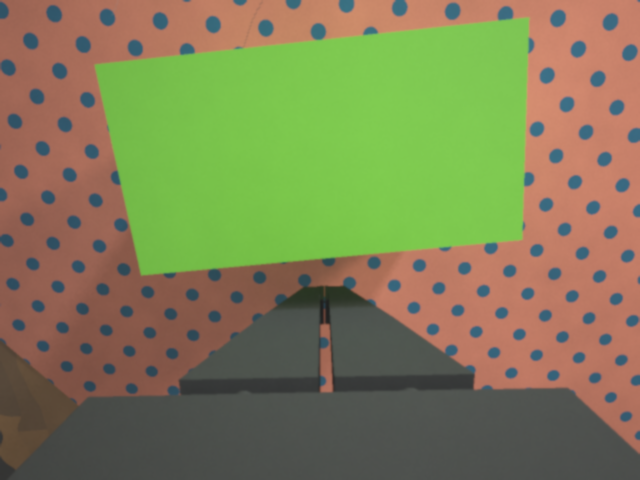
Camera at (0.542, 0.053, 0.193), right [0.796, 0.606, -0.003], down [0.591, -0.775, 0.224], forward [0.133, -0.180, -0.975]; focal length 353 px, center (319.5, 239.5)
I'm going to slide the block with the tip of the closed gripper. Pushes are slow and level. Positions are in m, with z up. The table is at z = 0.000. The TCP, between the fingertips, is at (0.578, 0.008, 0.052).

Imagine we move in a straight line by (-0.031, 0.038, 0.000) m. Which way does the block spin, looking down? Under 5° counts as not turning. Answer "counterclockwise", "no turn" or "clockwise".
no turn
